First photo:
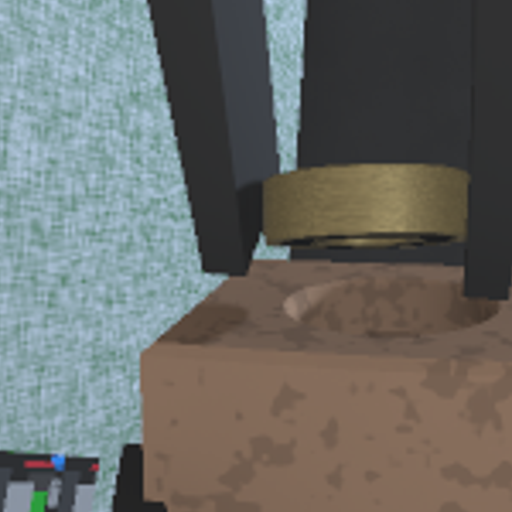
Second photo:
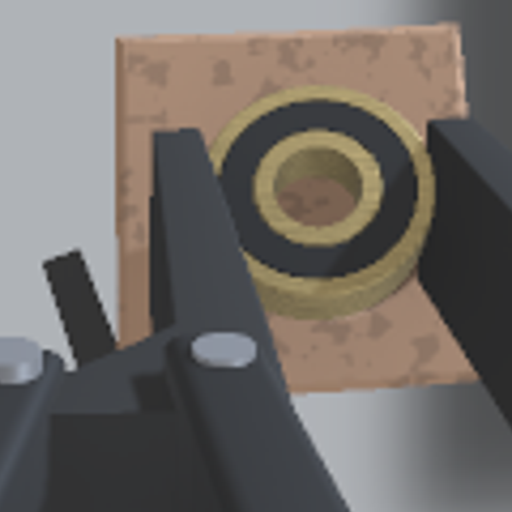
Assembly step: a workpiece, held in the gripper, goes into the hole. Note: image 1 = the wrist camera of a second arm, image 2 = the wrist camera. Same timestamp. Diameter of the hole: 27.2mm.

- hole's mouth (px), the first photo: x=391, y=304
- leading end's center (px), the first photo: x=368, y=241
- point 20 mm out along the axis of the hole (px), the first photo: x=393, y=151
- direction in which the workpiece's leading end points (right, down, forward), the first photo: [-0.01, 0.98, -0.21]
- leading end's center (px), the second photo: x=314, y=214
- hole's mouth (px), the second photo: x=328, y=209
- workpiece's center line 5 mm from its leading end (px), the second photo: x=316, y=197
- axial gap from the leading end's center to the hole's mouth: 8.6 mm
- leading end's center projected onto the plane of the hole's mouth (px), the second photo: x=305, y=224
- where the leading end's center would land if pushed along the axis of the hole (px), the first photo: x=367, y=306
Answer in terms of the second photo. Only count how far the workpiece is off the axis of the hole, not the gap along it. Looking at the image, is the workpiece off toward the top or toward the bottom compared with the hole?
It's off toward the bottom of the image.
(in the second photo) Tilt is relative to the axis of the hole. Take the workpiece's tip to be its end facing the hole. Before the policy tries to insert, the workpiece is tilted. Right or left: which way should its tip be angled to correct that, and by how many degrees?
Left, 4 degrees
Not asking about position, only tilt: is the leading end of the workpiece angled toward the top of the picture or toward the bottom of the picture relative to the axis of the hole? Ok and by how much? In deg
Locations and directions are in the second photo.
down, 16°
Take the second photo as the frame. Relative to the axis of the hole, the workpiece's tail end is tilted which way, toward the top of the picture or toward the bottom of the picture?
up
